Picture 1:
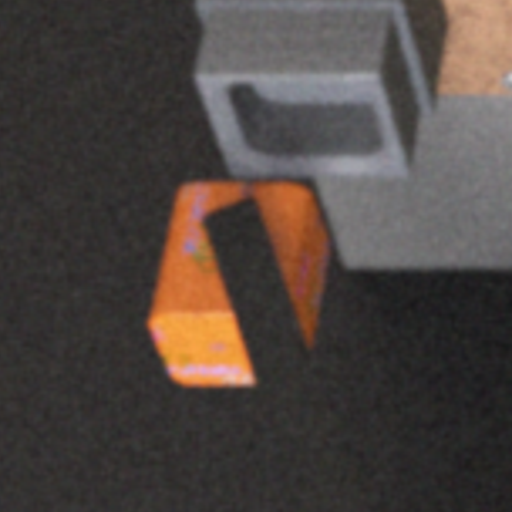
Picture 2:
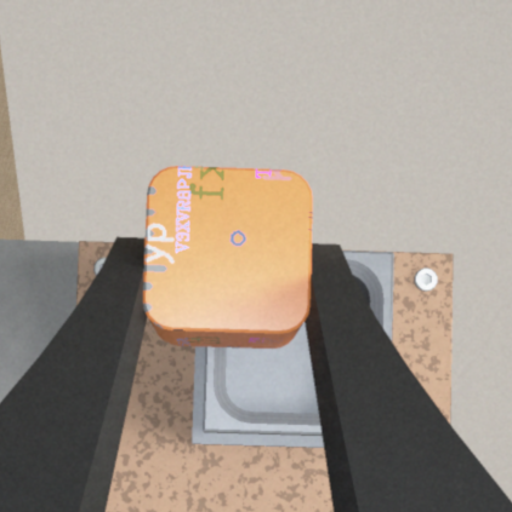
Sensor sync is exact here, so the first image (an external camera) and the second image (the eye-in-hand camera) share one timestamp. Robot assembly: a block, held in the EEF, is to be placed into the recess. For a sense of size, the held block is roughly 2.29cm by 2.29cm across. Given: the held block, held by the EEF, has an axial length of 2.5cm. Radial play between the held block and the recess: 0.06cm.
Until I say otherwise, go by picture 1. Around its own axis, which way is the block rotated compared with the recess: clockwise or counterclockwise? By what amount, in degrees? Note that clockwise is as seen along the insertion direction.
0 deg
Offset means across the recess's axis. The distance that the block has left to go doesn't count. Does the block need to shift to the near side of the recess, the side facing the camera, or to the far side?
near
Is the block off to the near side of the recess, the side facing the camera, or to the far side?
far
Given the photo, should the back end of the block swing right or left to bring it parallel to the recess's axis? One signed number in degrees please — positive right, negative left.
0
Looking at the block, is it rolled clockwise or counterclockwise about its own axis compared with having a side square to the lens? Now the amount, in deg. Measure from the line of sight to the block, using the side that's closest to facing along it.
counterclockwise, 17 deg
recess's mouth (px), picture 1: (303, 128)
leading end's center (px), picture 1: (254, 218)
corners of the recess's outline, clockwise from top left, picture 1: (219, 88), (361, 88), (385, 166), (247, 166)
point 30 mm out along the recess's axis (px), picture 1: (273, 285)
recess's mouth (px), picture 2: (299, 340)
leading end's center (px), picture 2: (227, 275)
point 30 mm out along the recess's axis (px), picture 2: (312, 320)
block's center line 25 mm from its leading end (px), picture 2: (228, 249)
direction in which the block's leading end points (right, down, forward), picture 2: [-0.04, 0.09, 1.00]
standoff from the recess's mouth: 10.0 mm
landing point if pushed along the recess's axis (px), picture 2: (227, 284)
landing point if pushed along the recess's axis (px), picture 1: (264, 167)
